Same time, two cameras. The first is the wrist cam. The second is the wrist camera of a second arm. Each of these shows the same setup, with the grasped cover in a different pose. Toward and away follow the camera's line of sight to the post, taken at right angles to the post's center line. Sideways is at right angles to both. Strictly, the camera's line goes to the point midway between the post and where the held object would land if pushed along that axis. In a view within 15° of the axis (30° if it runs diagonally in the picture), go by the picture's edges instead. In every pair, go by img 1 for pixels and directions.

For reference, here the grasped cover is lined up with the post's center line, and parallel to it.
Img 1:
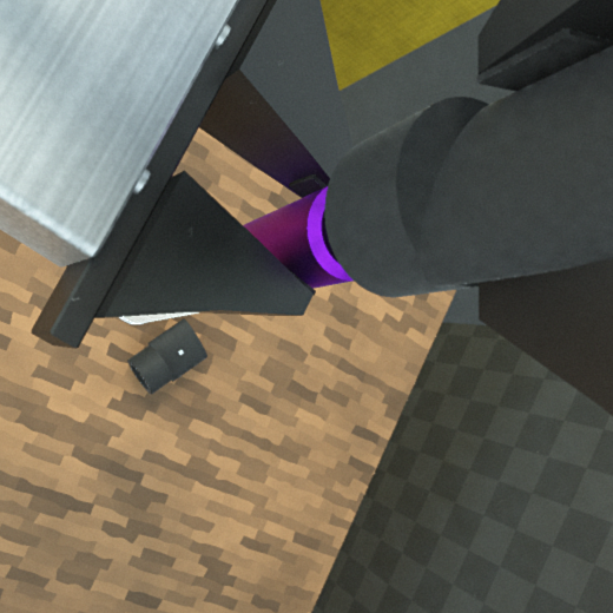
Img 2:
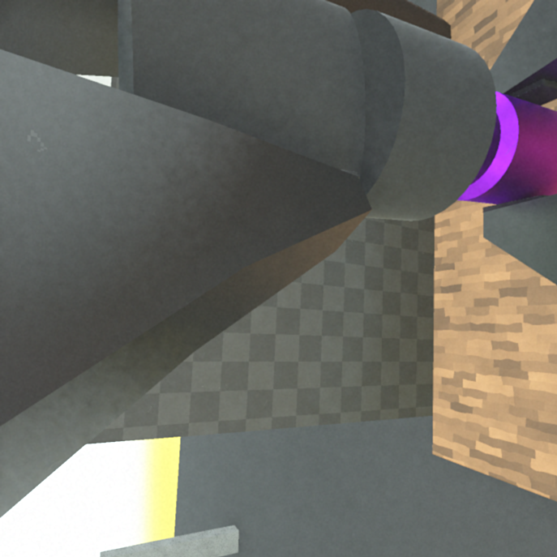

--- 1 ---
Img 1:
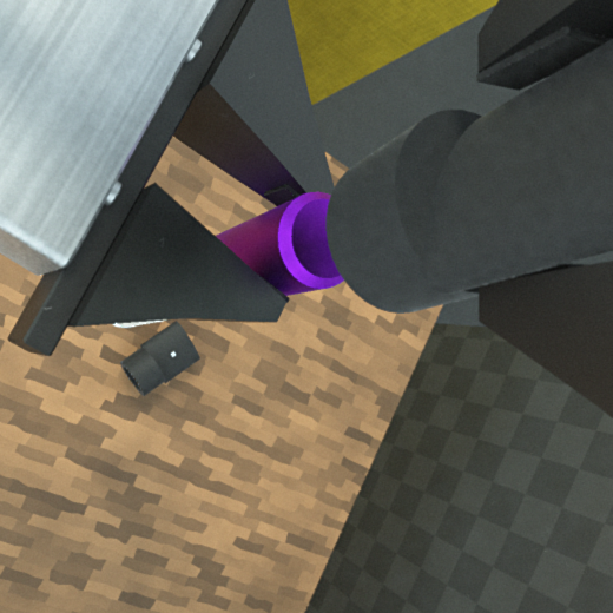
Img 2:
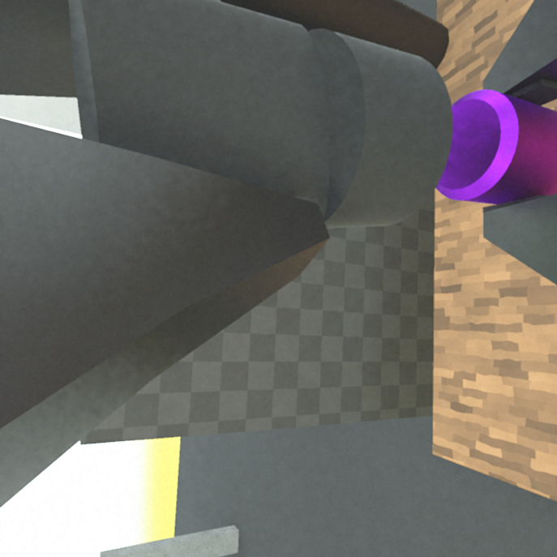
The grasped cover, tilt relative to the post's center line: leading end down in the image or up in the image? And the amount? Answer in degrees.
down, 6.1°
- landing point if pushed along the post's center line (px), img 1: (343, 249)
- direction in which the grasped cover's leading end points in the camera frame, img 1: [-0.35, 0.09, 0.93]

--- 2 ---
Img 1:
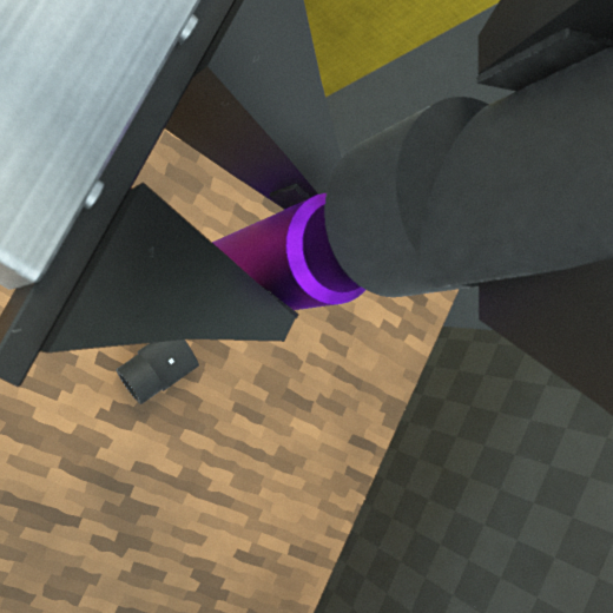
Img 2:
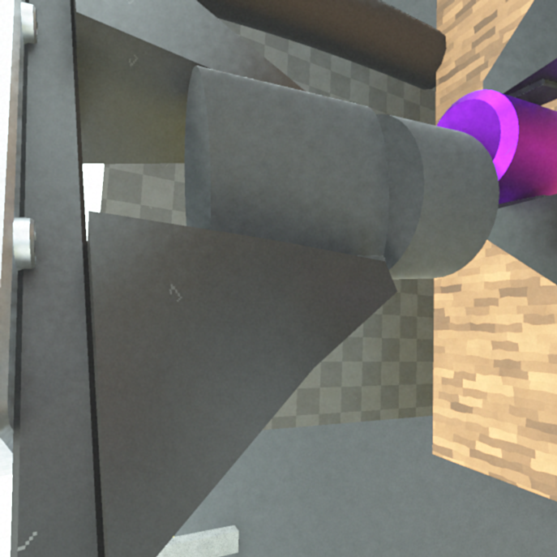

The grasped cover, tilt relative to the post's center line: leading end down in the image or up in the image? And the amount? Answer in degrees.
0.0°
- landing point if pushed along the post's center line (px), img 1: (390, 218)
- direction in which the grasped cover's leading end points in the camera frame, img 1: [-0.37, -0.02, 0.93]

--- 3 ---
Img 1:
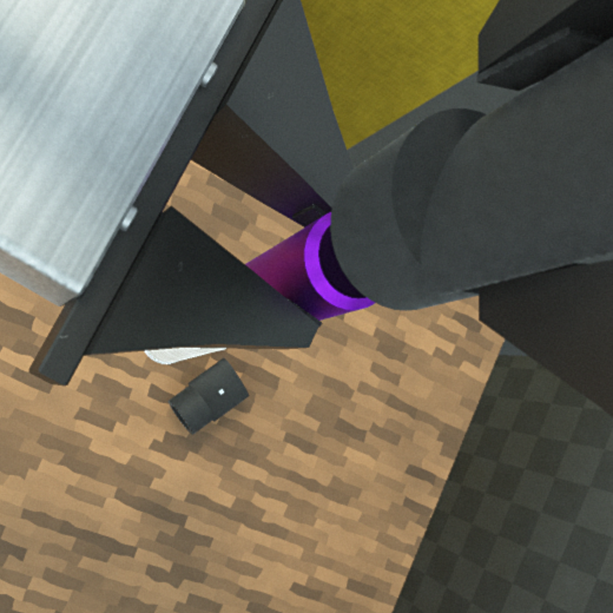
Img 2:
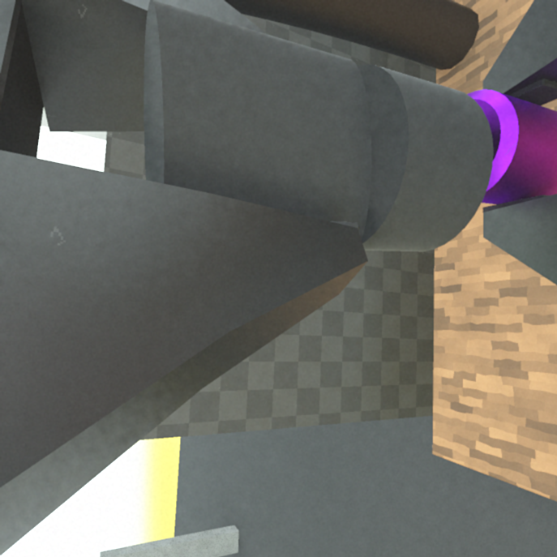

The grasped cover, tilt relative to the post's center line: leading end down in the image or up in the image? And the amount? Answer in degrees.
0.0°
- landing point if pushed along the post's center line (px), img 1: (378, 242)
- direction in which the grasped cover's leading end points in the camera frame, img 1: [-0.28, 0.05, 0.96]

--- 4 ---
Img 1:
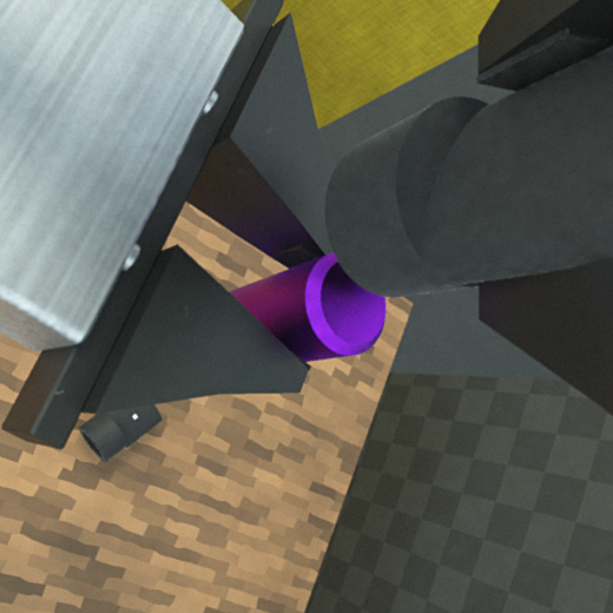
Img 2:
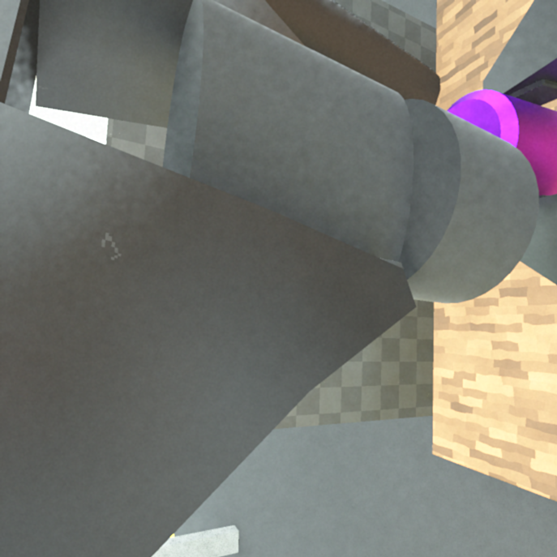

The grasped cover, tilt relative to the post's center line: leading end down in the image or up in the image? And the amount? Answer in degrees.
up, 3.5°
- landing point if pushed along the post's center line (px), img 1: (367, 227)
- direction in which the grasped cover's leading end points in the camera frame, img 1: [-0.37, -0.02, 0.93]
